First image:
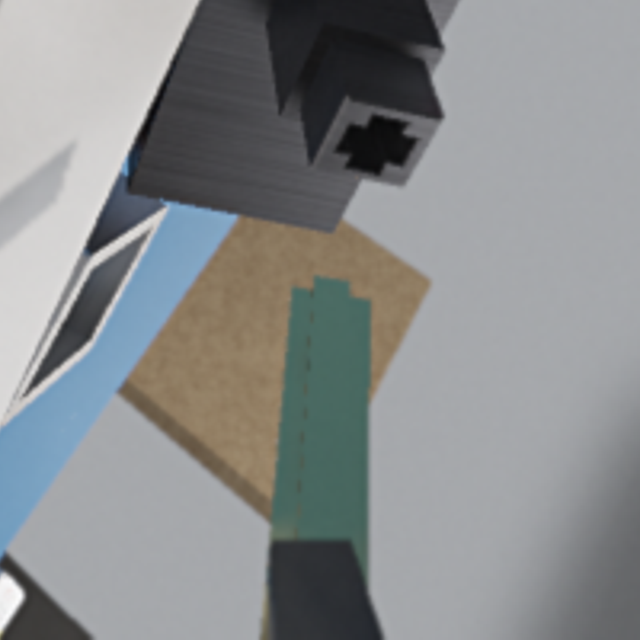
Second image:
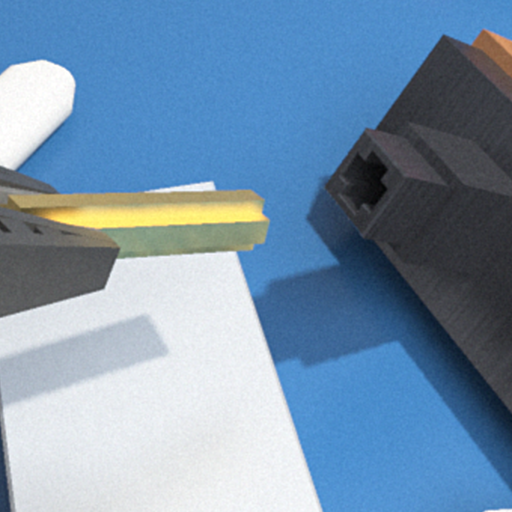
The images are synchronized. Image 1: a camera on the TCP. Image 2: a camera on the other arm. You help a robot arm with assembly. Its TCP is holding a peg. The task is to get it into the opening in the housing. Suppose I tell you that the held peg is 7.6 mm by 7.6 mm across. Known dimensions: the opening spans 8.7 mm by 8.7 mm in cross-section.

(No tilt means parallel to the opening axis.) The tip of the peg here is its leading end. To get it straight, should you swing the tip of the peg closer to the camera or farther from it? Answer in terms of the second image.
farther

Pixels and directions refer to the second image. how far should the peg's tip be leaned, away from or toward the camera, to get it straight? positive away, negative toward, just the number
+6°

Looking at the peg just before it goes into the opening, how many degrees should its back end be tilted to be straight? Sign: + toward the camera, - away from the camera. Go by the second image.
+6°

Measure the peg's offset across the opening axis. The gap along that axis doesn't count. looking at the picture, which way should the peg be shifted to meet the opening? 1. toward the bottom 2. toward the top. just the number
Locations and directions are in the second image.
2

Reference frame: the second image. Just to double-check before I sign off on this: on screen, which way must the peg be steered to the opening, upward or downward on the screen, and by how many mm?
Upward, 8 mm

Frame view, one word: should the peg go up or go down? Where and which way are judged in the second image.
up

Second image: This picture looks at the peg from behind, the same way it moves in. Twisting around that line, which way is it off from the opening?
Counterclockwise.

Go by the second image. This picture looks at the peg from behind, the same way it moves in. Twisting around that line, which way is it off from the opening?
Counterclockwise.

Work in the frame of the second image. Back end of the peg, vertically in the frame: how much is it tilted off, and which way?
10°, down

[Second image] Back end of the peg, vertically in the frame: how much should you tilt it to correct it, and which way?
10°, up

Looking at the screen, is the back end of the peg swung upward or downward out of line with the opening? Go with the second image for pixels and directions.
downward

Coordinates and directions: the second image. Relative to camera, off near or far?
Far
